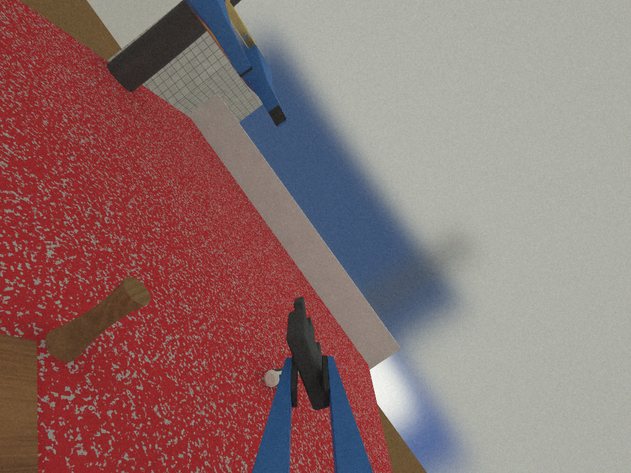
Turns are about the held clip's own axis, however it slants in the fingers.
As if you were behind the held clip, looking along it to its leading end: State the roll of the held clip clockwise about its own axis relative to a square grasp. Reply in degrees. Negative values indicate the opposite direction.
-17

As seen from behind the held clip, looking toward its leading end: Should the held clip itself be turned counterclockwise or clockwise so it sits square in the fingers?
clockwise

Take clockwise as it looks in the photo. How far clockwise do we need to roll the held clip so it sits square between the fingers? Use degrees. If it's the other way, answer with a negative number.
+17

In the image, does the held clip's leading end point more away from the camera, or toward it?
away

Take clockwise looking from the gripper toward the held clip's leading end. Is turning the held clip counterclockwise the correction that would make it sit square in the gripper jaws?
no
